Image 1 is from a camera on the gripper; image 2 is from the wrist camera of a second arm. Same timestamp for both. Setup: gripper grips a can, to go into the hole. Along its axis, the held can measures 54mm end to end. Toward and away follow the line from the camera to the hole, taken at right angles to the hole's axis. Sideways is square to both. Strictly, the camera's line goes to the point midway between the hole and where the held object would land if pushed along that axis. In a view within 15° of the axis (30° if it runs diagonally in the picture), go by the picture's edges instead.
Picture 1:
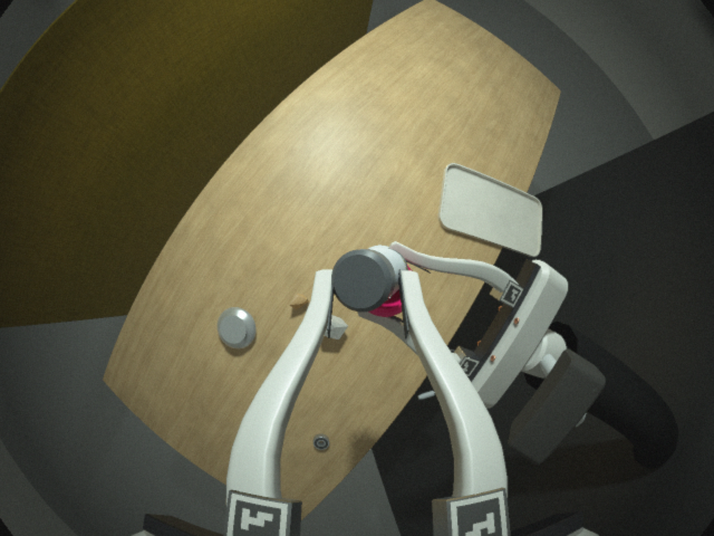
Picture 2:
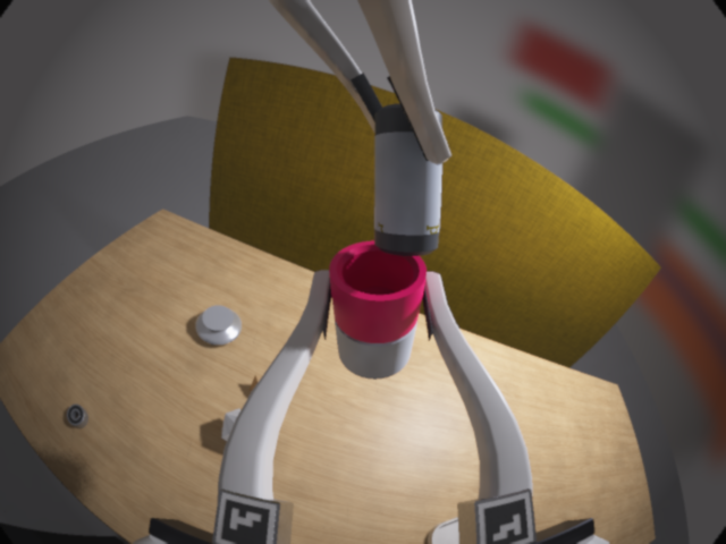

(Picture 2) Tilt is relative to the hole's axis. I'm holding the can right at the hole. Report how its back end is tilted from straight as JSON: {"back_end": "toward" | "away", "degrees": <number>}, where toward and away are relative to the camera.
{"back_end": "away", "degrees": 19}

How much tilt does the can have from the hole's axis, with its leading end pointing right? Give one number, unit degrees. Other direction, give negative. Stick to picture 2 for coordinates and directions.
2

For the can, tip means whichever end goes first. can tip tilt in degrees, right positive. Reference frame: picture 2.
2

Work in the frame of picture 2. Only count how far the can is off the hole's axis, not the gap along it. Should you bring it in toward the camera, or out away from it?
In toward the camera

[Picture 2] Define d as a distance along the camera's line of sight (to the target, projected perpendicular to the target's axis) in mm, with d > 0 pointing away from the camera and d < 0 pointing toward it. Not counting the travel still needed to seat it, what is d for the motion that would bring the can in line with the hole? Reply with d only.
-6.8
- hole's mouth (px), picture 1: (386, 288)
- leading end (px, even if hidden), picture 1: (387, 270)
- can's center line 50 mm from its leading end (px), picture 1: (361, 280)
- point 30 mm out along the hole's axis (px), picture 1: (392, 305)
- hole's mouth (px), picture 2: (378, 266)
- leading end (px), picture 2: (406, 248)
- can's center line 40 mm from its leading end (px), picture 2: (408, 145)
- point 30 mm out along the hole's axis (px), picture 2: (380, 193)
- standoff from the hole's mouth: 4.6 mm
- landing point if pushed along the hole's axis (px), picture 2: (405, 258)
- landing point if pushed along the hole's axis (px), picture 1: (386, 268)
